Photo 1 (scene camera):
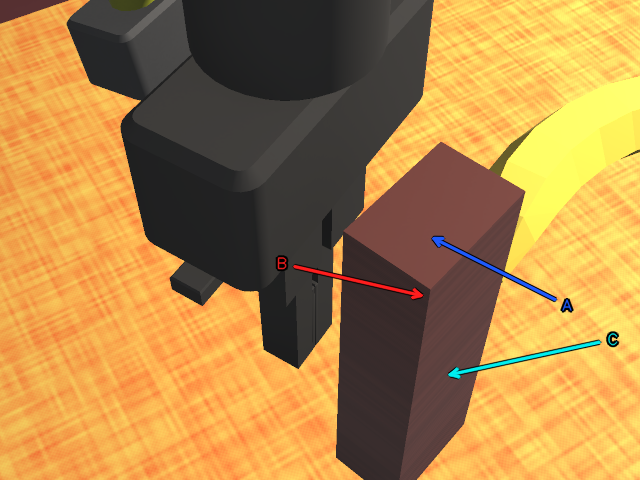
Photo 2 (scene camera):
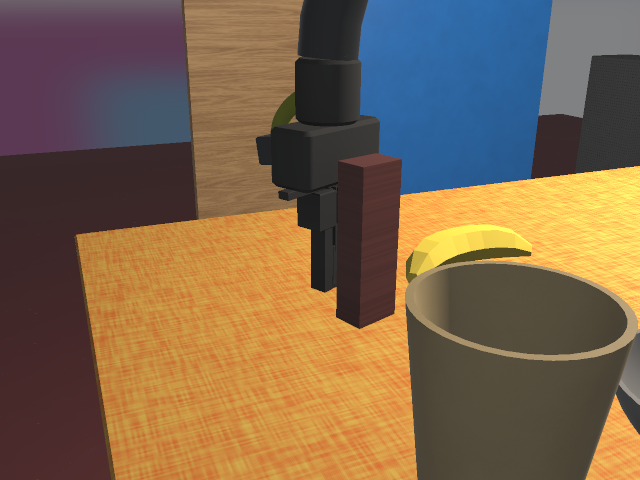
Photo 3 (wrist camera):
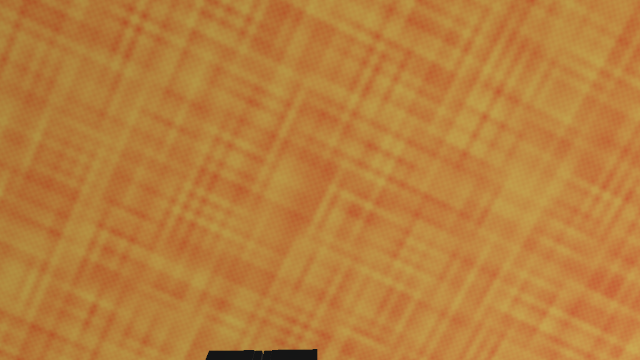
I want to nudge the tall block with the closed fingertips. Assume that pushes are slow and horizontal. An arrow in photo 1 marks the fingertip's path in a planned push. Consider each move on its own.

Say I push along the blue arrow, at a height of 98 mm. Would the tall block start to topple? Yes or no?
Yes

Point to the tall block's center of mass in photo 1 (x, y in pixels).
(415, 346)

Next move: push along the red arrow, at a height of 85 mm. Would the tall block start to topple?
Yes.
